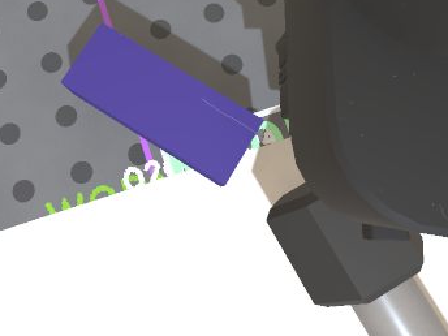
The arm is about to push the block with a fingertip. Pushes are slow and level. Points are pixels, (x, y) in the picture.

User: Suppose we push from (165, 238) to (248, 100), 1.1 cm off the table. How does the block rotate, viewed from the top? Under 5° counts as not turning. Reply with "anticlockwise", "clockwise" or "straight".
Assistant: anticlockwise

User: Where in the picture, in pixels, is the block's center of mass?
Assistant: (162, 106)
